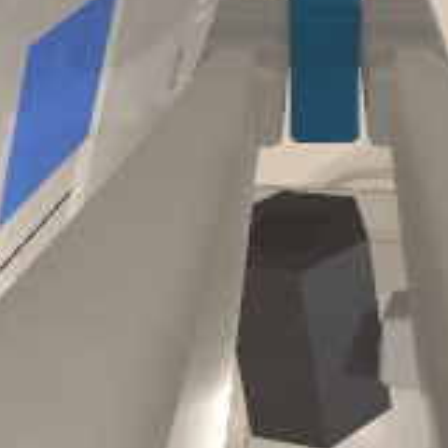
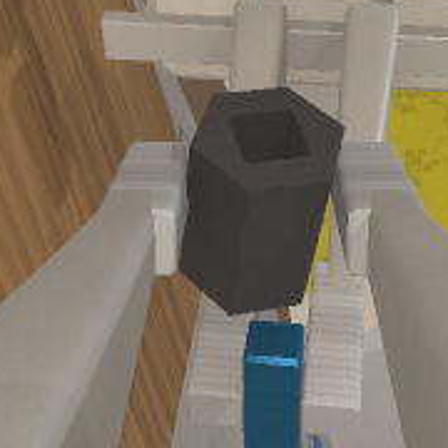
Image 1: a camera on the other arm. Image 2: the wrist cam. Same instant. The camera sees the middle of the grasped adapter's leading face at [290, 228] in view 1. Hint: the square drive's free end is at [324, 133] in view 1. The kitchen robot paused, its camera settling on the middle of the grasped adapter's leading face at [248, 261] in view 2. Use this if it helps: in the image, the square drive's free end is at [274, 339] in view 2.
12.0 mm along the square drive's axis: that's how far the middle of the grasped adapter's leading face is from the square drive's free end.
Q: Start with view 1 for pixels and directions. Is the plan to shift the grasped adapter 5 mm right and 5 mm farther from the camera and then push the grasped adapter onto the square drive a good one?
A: Not yet. Tilt the grasped adapter's back end 8 degrees left and 7 degrees closer to the camera, pivoting on its leading end. Roll it 23 degrees clockwise, as seen from its back end. Then make that move, and guide it straight on.

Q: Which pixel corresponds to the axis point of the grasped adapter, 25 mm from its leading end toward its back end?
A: [314, 378]

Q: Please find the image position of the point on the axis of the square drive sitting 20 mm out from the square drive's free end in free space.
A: [324, 266]

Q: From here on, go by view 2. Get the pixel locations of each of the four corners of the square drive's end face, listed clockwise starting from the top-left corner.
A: [253, 319], [300, 323], [296, 359], [247, 355]

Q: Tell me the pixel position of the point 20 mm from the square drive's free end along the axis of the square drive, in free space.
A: [275, 246]

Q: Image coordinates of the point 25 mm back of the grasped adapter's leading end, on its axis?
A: [266, 150]

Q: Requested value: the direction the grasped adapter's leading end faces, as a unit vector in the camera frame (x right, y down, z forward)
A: [-0.10, 0.72, 0.69]

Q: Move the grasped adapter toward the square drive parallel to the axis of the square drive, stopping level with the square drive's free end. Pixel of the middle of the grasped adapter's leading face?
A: [249, 314]

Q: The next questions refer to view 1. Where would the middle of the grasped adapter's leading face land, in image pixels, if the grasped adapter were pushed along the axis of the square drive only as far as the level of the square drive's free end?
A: [289, 145]

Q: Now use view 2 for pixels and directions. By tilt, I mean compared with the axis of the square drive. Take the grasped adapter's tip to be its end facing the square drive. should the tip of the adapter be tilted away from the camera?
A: no

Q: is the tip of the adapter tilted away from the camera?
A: yes
